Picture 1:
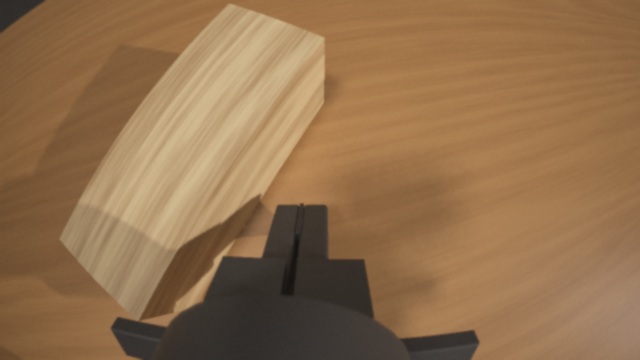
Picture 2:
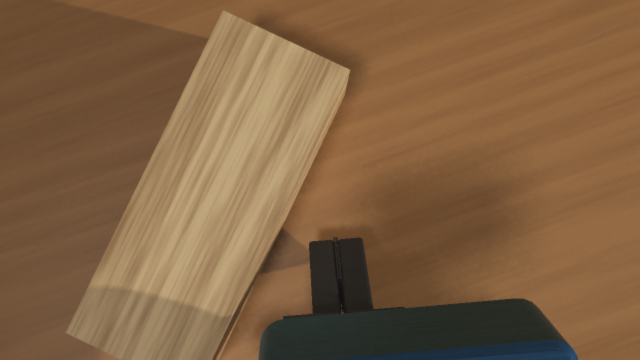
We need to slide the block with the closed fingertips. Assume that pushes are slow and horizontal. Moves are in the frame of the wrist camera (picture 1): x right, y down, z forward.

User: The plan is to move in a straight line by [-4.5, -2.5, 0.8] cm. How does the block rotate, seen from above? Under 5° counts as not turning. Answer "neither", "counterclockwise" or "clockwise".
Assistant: neither

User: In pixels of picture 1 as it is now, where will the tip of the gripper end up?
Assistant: [216, 170]
